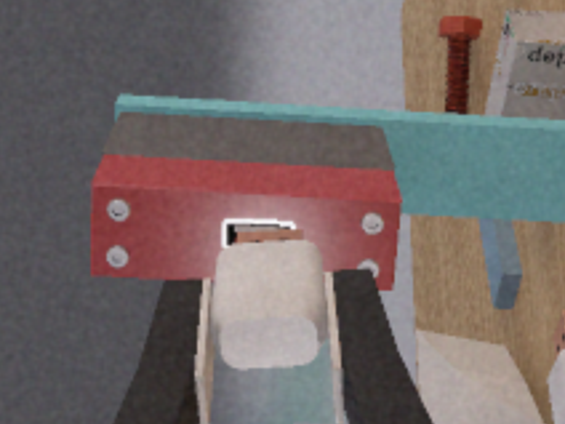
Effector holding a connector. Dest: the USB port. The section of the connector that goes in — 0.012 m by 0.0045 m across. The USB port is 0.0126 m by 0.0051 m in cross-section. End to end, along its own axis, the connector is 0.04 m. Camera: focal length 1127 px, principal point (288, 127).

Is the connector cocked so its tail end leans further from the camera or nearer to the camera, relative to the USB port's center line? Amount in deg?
0°
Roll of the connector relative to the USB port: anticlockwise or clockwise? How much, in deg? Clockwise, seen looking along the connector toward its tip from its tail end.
7° anticlockwise
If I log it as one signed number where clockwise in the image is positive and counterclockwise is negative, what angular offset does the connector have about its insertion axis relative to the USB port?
-7°
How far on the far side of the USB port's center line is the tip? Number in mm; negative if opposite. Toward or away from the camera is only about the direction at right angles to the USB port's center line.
-4.0
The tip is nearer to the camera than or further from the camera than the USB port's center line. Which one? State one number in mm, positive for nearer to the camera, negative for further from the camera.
4.0
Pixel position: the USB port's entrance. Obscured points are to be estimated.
(258, 235)
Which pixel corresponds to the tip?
(270, 241)
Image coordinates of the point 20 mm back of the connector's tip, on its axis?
(269, 287)
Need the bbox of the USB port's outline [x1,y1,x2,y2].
[226, 221, 291, 249]
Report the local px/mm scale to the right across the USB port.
5.1
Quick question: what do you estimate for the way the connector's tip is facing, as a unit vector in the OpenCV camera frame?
[-0.01, -0.29, 0.96]
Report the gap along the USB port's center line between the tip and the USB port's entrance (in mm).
12.4
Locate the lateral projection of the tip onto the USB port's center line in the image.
(257, 261)
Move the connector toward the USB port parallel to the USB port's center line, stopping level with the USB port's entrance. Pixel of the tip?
(270, 216)
